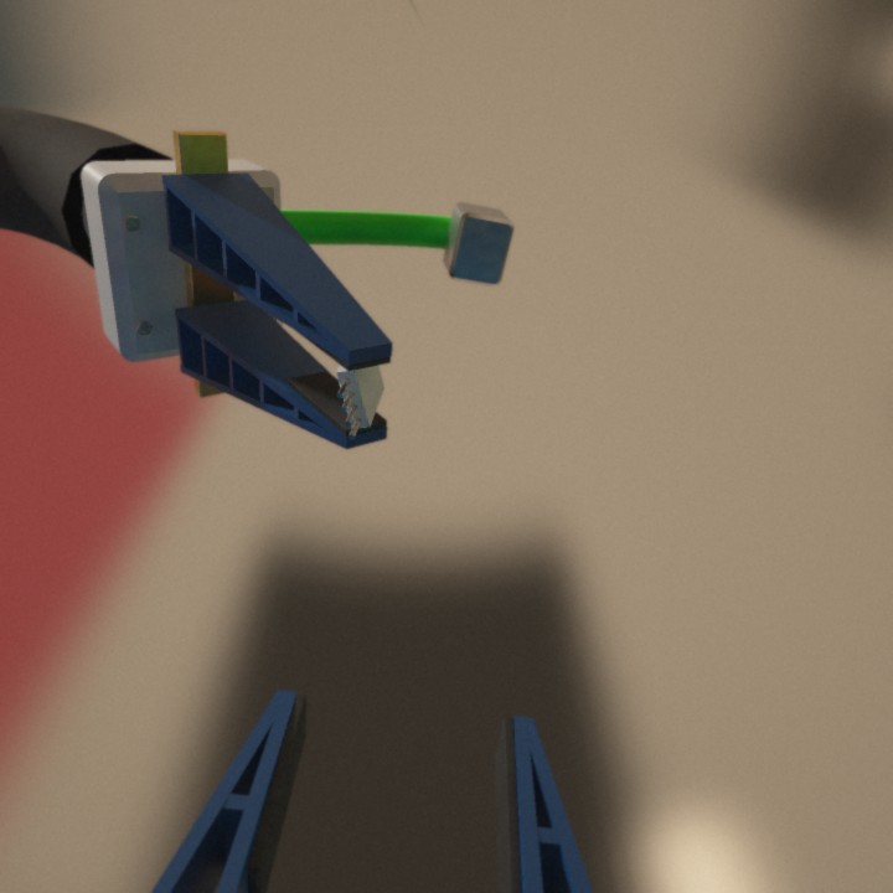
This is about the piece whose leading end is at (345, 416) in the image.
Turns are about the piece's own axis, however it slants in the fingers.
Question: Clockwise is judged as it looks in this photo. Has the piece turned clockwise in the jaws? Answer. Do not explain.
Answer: No

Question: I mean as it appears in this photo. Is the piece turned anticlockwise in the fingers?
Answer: Yes

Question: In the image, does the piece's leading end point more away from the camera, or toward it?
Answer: Toward

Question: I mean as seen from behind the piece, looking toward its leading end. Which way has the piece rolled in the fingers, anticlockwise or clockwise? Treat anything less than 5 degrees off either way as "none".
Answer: Clockwise

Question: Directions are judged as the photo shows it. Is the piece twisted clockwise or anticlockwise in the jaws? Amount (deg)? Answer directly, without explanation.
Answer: Anticlockwise, 16 degrees
